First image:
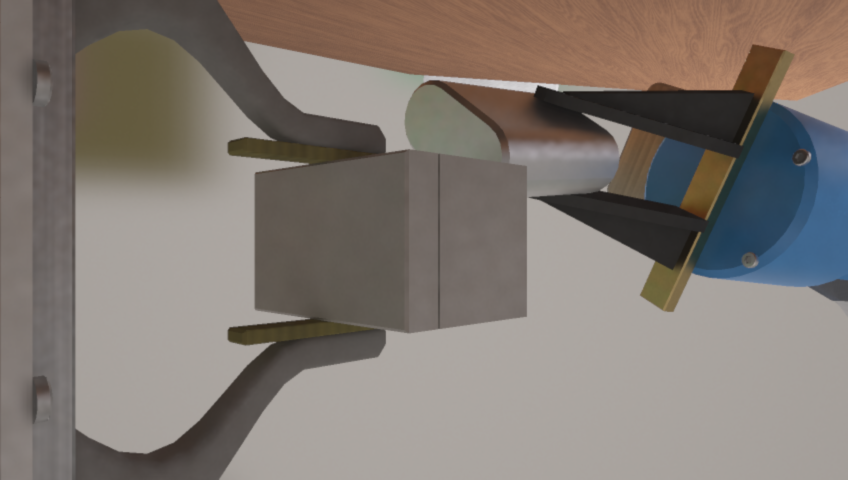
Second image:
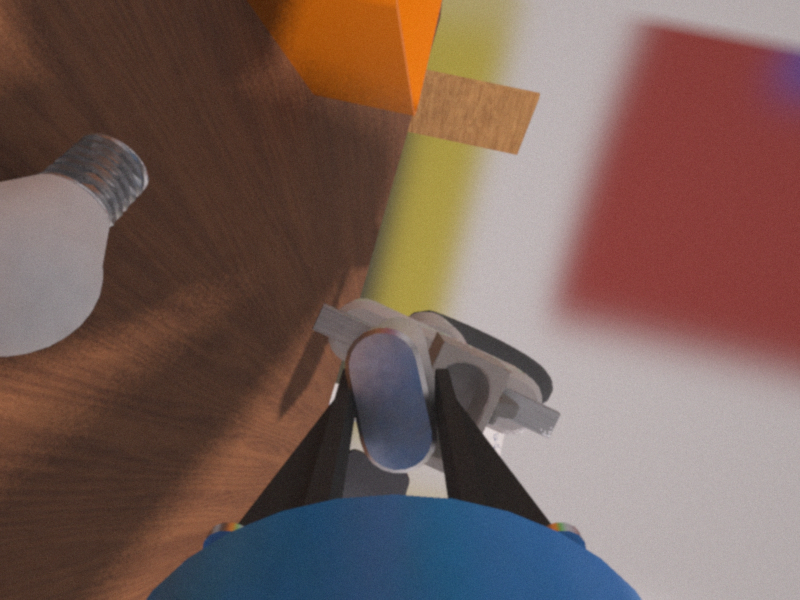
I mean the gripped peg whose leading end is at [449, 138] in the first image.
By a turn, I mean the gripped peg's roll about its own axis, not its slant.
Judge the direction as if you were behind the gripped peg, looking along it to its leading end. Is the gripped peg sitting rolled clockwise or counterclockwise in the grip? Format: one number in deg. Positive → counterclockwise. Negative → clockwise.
13

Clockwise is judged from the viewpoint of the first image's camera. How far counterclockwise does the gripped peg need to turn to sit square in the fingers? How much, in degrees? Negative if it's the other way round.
13

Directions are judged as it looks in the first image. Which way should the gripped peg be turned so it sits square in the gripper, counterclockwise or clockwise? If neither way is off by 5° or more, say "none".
Counterclockwise

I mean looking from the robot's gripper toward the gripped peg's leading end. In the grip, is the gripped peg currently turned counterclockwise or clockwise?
Counterclockwise
